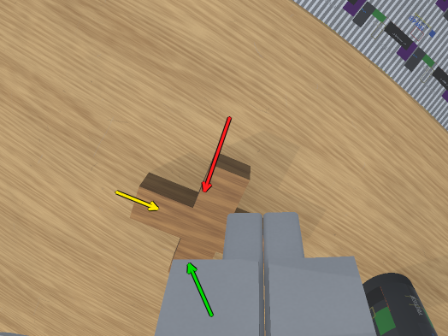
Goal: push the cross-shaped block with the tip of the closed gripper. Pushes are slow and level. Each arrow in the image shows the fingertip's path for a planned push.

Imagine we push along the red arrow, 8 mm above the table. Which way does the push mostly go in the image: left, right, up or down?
down

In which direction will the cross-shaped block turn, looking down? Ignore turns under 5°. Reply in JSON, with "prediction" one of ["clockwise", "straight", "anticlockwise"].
{"prediction": "anticlockwise"}
